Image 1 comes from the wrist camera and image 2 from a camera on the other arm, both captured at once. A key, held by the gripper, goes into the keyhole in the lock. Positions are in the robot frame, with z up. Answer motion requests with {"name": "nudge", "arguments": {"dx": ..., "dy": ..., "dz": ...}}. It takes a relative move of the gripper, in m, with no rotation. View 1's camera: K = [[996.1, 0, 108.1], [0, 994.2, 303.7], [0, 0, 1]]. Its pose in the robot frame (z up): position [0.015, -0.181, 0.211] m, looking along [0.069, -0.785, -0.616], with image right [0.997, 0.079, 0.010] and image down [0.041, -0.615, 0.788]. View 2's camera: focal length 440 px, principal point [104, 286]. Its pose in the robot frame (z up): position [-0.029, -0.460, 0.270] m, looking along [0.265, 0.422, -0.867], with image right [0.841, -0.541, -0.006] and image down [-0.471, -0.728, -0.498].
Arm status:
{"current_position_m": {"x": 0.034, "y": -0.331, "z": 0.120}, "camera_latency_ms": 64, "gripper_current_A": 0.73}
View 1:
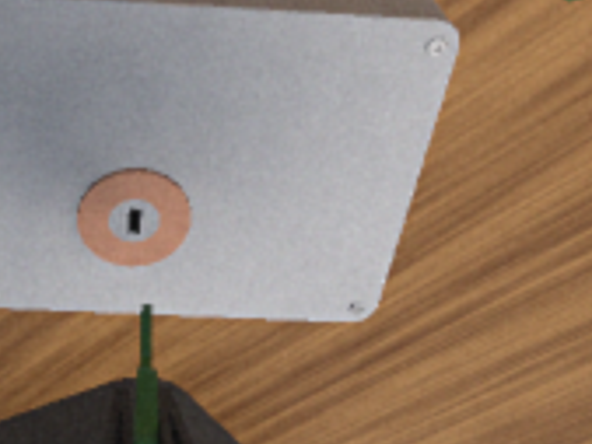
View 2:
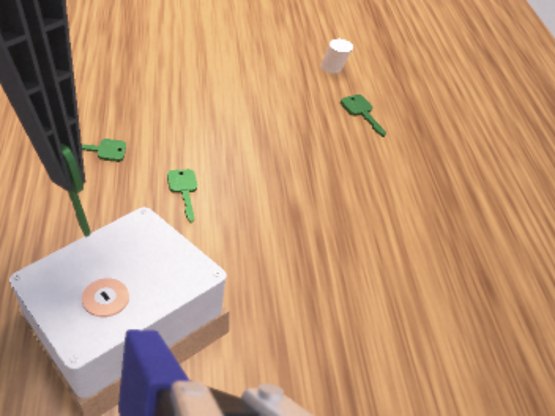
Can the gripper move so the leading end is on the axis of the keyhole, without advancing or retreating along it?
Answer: {"name": "nudge", "arguments": {"dx": 0.000, "dy": -0.007, "dz": 0.002}}
